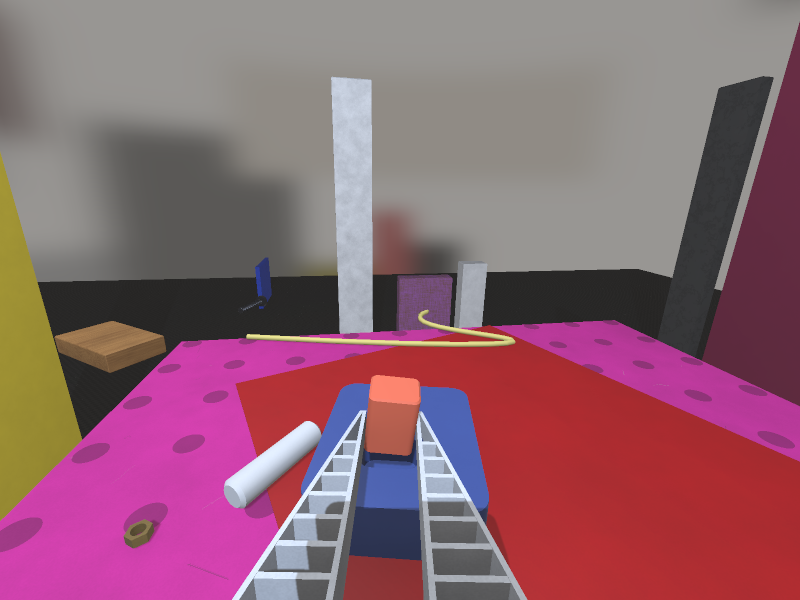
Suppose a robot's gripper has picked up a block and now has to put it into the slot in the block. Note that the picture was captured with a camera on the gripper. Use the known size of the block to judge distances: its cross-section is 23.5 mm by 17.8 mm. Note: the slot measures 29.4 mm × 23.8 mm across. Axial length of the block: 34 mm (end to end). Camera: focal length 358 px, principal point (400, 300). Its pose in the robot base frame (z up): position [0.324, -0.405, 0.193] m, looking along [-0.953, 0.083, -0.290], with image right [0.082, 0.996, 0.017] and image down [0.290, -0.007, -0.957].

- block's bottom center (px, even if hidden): (388, 440)
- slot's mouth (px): (390, 449)
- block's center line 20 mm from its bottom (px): (392, 410)
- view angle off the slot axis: 50°
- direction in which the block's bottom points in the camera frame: [-0.11, 0.89, 0.45]
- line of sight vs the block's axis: 42°
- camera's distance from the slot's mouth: 20.2 cm
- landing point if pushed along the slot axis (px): (388, 454)
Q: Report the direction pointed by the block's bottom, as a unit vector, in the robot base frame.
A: [-0.18, -0.08, -0.98]
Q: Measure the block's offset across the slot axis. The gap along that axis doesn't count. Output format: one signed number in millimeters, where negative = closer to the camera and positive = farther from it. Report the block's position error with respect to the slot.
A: -4
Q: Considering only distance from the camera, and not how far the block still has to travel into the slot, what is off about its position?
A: It is too close to the camera
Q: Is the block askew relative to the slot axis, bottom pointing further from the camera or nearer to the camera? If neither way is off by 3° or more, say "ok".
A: further
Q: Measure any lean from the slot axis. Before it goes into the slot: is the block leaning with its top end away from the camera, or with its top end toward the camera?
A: toward
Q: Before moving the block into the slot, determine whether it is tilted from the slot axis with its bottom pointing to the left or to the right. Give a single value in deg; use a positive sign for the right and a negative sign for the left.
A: -5
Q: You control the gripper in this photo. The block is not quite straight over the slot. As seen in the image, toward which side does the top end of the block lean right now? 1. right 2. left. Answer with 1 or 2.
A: 1
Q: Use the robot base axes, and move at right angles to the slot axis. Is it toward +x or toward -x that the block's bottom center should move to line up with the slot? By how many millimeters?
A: 4 mm -x
